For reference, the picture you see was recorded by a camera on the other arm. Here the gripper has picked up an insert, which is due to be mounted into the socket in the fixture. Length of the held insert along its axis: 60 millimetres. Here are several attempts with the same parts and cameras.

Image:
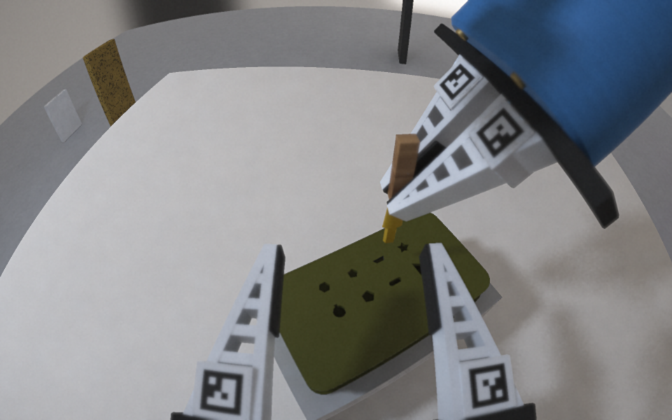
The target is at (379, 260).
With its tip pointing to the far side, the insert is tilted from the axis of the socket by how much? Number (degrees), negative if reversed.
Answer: +2
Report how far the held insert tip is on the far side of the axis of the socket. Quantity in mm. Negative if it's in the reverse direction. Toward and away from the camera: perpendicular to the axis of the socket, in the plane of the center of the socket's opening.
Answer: +2.3
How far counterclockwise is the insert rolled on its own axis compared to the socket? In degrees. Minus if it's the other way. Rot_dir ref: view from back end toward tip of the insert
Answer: -22
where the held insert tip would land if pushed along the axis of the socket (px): (385, 257)

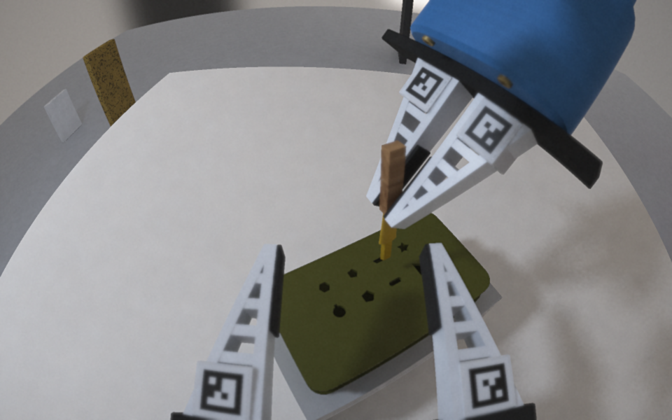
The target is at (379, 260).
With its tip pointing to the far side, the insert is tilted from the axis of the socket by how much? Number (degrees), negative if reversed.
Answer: -5
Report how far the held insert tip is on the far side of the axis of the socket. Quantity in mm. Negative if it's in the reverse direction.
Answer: -4.1
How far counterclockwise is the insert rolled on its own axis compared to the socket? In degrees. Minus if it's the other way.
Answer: -1
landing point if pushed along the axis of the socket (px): (383, 268)

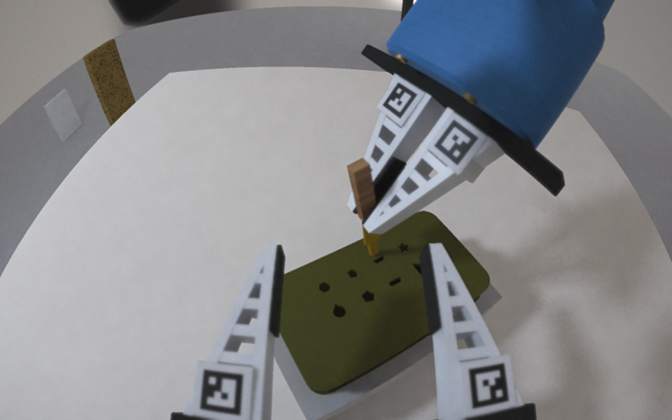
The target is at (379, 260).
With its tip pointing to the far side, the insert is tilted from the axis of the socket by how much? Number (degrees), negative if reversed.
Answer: +3
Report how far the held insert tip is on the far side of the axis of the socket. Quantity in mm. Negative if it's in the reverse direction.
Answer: +3.0
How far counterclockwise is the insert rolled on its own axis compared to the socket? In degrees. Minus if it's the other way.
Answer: 0
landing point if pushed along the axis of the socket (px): (374, 254)

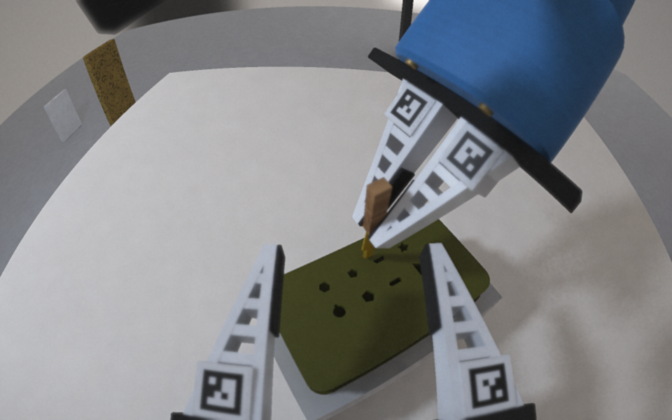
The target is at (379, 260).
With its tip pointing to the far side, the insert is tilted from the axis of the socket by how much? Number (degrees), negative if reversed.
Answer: +10
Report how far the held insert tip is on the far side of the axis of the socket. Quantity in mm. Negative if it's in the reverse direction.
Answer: +0.3
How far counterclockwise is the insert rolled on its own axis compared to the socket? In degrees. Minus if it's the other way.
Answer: 0
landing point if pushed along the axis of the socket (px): (368, 257)

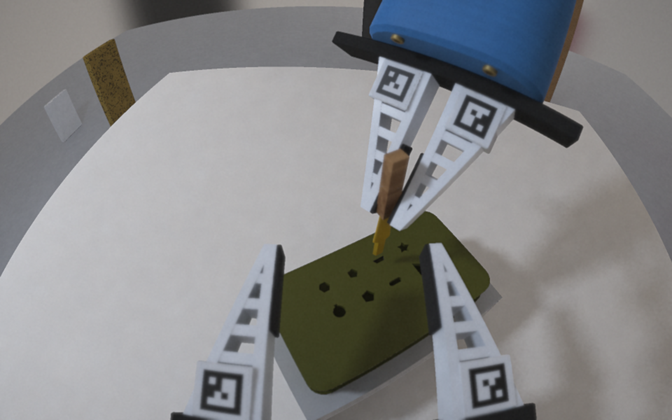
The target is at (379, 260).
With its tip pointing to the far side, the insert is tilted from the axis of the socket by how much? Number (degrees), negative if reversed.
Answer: +1
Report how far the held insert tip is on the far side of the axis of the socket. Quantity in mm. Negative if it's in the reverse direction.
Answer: -1.8
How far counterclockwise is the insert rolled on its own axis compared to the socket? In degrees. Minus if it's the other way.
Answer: +1
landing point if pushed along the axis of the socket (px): (376, 262)

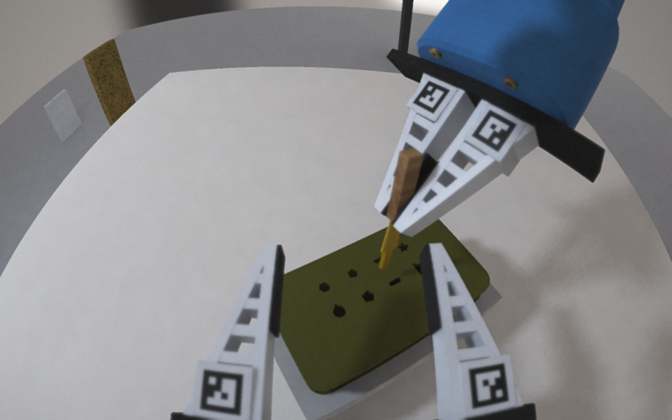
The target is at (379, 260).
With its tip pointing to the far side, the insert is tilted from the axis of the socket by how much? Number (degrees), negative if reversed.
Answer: -9
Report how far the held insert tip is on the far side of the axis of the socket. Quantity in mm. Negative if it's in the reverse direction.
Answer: -8.6
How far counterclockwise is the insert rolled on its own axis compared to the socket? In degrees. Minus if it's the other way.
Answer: +1
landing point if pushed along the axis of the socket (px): (381, 275)

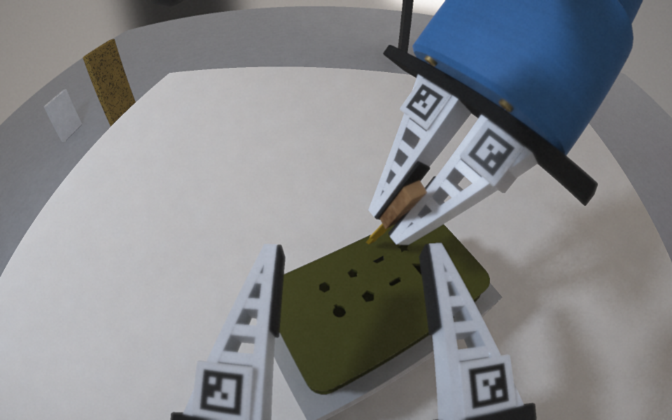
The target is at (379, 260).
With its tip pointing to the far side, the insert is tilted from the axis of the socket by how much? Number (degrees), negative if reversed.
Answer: +16
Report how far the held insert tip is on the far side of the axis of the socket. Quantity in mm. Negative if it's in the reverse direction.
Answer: +7.5
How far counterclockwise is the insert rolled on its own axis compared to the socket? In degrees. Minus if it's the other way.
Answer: 0
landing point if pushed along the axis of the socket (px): (370, 246)

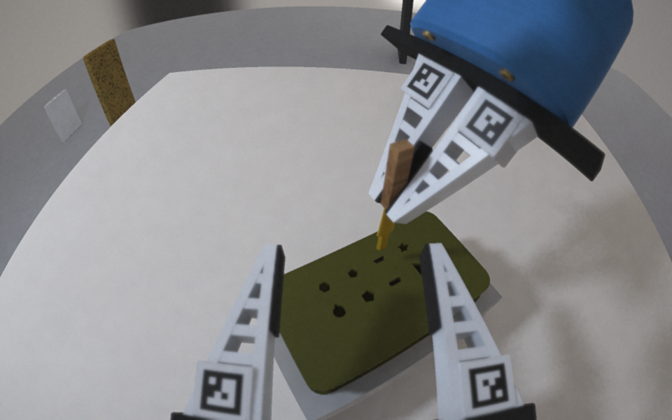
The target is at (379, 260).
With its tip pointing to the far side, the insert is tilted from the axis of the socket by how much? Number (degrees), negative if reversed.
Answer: 0
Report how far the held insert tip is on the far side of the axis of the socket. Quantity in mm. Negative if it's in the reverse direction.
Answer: 0.0
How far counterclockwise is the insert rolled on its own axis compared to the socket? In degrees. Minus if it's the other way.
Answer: 0
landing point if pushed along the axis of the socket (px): (379, 260)
